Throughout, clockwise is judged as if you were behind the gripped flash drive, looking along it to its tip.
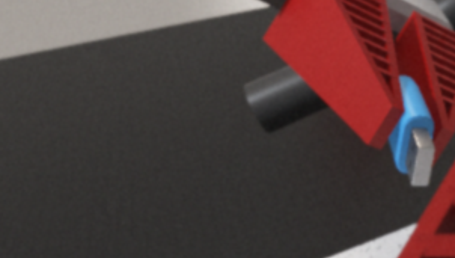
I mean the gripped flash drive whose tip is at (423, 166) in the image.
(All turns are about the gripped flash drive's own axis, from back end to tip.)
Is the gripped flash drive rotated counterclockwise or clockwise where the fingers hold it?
clockwise
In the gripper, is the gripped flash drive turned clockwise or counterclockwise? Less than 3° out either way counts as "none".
clockwise
